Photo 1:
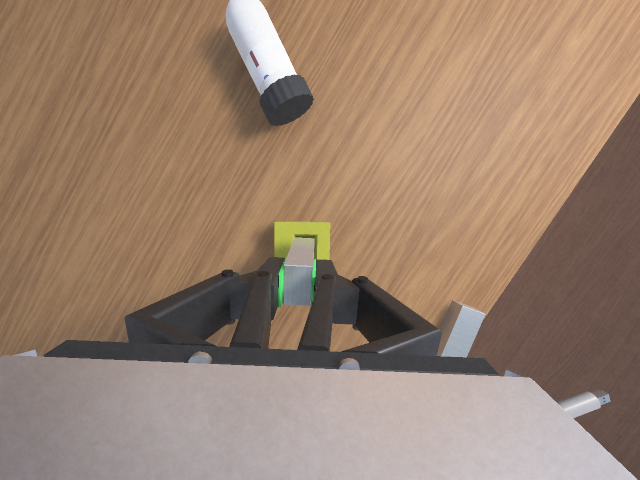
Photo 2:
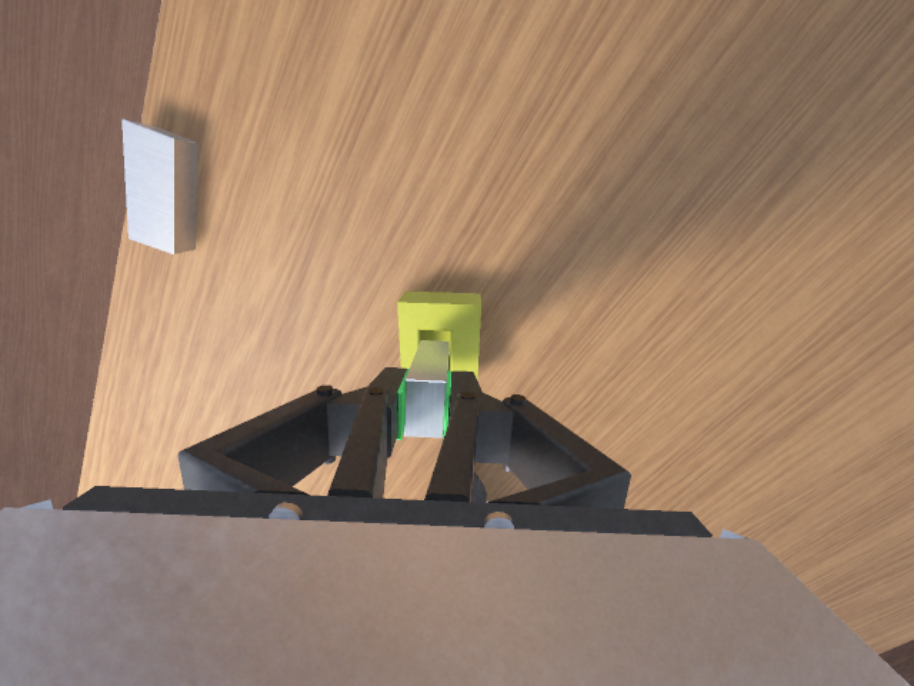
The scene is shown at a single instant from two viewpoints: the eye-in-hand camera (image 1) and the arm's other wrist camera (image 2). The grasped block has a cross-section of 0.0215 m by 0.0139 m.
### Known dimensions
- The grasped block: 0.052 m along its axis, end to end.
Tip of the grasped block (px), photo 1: (304, 252)
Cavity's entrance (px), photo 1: (305, 251)
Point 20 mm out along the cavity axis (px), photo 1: (304, 255)
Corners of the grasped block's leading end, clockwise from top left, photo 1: (294, 237), (314, 238), (313, 267), (293, 266)
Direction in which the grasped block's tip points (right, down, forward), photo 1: [0.00, -0.26, 0.96]
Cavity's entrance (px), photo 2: (435, 352)
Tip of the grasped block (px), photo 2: (434, 361)
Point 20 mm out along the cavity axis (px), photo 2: (430, 371)
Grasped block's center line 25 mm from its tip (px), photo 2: (430, 380)
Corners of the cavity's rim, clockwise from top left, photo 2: (419, 330), (450, 331), (450, 372), (420, 371)
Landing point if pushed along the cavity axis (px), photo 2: (436, 353)
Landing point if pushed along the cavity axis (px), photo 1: (304, 250)
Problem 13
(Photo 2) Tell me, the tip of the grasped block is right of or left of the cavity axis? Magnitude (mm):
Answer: 0.6 mm right
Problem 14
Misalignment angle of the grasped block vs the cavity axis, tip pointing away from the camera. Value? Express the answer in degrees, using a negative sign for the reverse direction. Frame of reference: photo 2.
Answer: 10
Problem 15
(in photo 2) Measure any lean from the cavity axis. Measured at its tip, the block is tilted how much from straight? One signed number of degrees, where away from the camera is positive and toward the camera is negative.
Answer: +10°
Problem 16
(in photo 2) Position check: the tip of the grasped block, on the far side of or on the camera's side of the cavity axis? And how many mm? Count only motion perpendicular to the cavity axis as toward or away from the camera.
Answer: 0.5 mm to the far side
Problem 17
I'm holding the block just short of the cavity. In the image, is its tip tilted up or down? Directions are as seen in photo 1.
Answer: Up
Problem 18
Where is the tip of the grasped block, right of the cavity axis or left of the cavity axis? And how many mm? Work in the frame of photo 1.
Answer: 0.5 mm left
